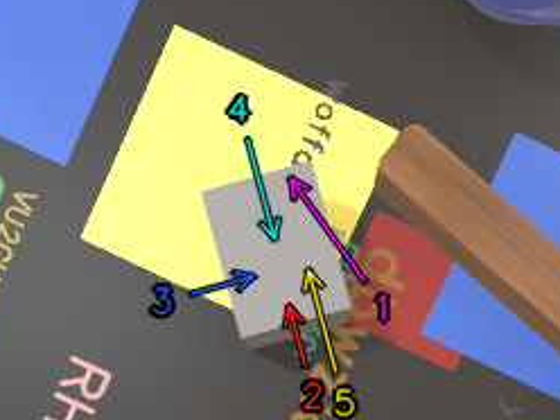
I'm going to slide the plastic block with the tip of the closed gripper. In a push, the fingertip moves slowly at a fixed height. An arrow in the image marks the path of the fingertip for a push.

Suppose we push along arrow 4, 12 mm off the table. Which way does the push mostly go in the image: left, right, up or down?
down

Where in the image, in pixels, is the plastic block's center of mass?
(278, 261)

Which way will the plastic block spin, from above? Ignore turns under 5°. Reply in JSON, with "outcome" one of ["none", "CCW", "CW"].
{"outcome": "none"}
